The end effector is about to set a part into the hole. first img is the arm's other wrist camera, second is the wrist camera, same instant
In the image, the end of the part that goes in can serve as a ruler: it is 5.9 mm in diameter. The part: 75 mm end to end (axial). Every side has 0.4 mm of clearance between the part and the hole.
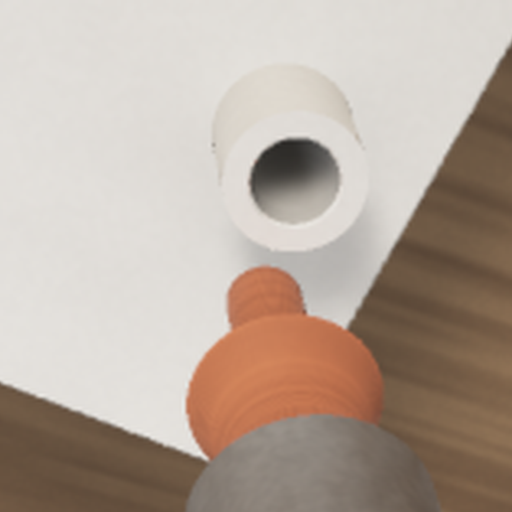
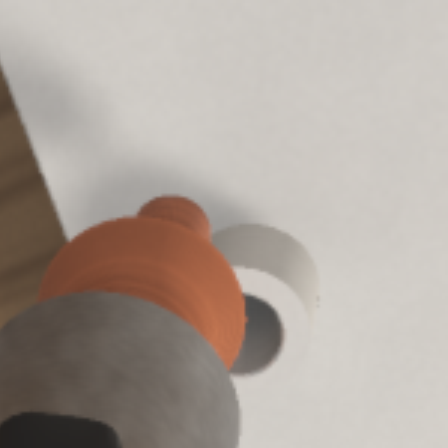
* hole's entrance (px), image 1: (295, 183)
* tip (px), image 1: (263, 299)
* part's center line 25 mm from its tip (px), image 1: (301, 479)
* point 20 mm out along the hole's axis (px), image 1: (330, 316)
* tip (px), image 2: (171, 232)
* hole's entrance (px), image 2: (236, 335)
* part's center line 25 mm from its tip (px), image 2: (115, 380)
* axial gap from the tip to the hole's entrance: 0 mm
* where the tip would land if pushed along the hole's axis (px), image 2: (171, 231)
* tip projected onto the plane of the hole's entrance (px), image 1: (263, 298)
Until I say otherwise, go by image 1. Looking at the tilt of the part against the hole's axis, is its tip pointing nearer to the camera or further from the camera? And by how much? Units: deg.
0°
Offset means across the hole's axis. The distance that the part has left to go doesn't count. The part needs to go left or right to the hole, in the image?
Right
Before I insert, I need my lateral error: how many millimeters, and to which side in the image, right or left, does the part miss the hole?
4 mm, left
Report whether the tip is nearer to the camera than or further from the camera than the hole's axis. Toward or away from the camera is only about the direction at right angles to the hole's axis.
further
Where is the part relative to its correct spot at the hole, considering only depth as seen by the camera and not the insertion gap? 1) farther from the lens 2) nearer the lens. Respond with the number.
1
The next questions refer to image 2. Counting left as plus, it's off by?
7 mm
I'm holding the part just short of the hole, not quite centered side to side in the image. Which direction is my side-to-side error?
Leftward.
